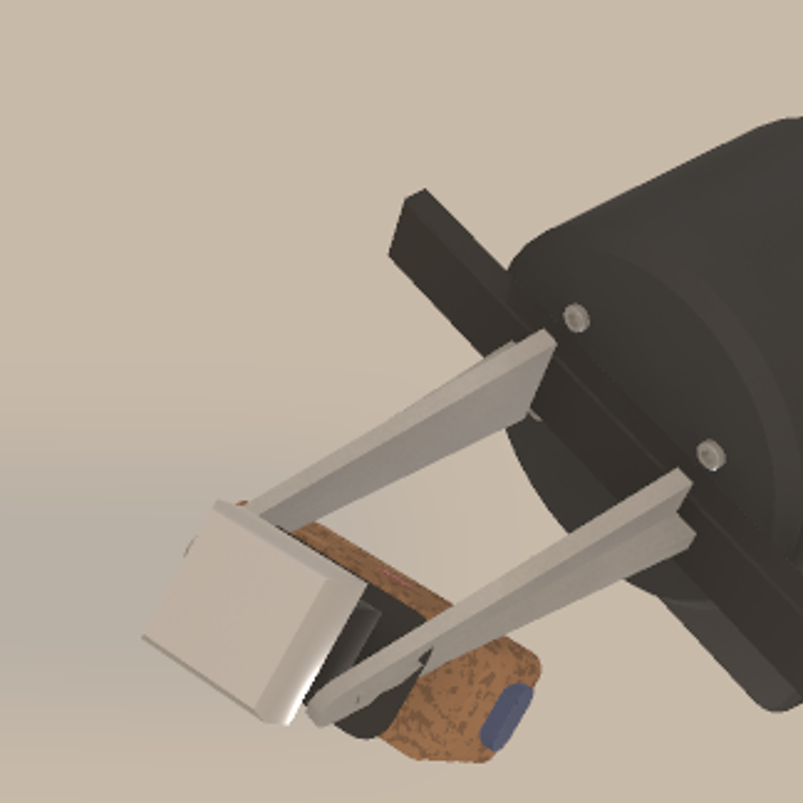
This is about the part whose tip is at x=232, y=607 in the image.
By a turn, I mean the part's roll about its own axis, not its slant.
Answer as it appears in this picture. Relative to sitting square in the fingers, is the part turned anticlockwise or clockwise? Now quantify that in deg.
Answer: Anticlockwise, 18 deg
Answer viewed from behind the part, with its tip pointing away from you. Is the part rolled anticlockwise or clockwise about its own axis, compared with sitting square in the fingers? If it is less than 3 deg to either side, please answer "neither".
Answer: Clockwise
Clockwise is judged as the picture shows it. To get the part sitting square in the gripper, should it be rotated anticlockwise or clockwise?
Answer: Clockwise
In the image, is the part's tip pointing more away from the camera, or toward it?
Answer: Toward
